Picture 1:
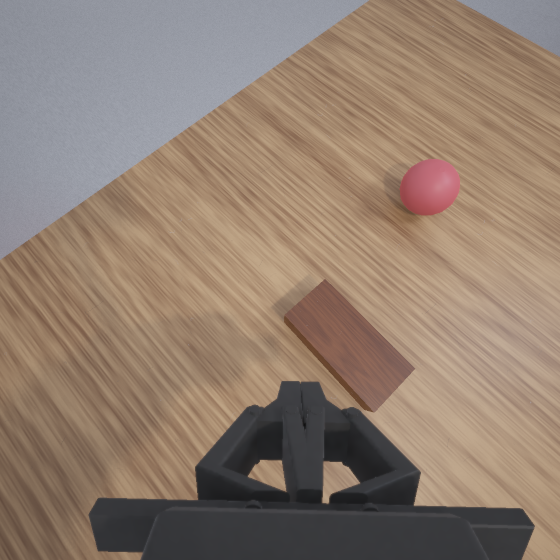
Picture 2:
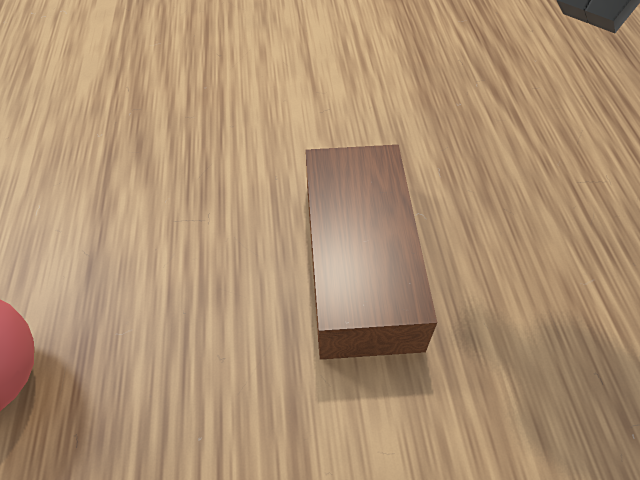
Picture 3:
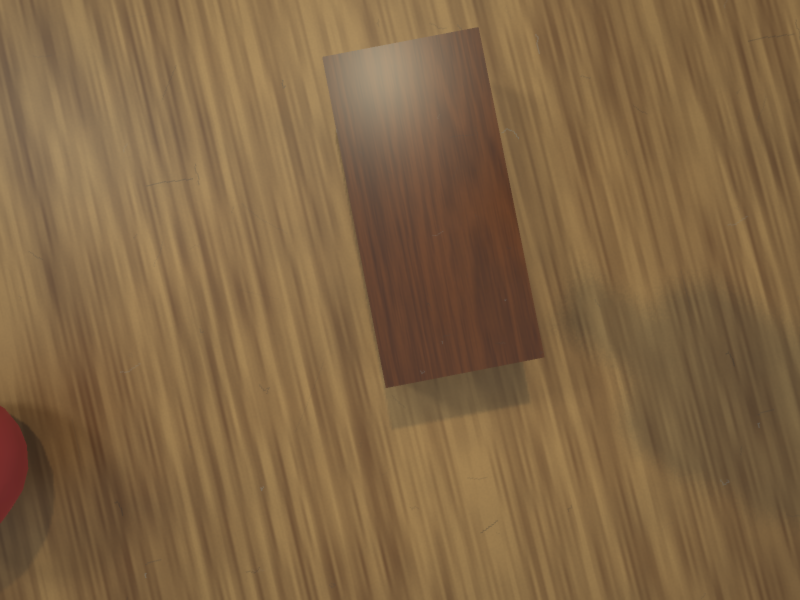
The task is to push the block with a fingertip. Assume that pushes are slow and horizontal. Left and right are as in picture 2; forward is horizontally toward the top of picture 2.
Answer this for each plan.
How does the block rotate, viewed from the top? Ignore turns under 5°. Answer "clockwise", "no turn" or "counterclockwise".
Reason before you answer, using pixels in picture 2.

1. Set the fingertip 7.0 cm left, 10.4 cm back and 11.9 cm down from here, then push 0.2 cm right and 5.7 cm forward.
Center of mass: [361, 244]
Path: [364, 445] to [363, 315]
The line of the push goes through the center of mass.
That leaves almost no lever to turn it.
Answer: no turn
